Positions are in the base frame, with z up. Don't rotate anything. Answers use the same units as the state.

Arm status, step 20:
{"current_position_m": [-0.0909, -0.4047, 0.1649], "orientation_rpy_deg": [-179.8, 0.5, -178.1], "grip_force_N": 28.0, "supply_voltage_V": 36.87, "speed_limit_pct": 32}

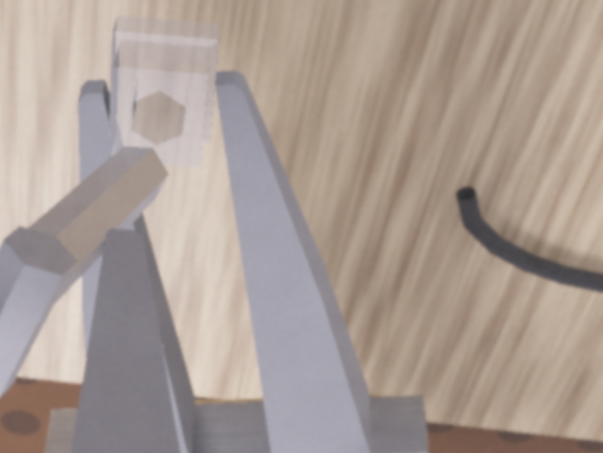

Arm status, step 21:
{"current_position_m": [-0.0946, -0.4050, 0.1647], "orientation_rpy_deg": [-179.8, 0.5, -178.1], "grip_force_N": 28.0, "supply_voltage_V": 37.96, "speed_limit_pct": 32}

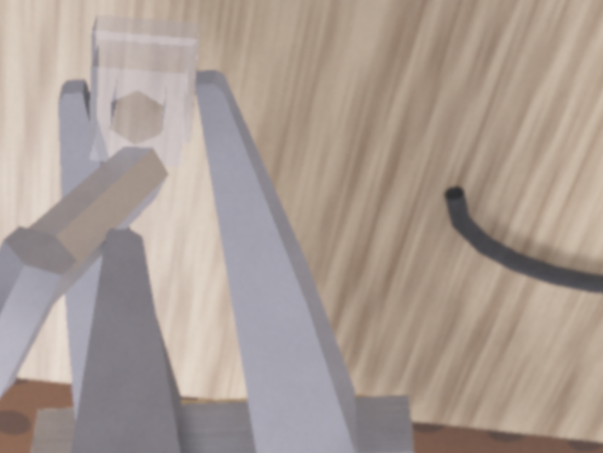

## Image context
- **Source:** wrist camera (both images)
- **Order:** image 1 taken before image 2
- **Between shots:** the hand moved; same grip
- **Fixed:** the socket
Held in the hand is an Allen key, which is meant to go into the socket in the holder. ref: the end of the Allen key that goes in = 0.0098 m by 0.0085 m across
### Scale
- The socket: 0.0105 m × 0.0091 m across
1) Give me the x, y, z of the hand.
[-0.0946, -0.4050, 0.1647]
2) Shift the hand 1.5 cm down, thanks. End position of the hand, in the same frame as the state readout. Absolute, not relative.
[-0.0946, -0.4050, 0.1497]
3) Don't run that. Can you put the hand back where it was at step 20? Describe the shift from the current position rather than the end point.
[0.0037, 0.0003, 0.0002]
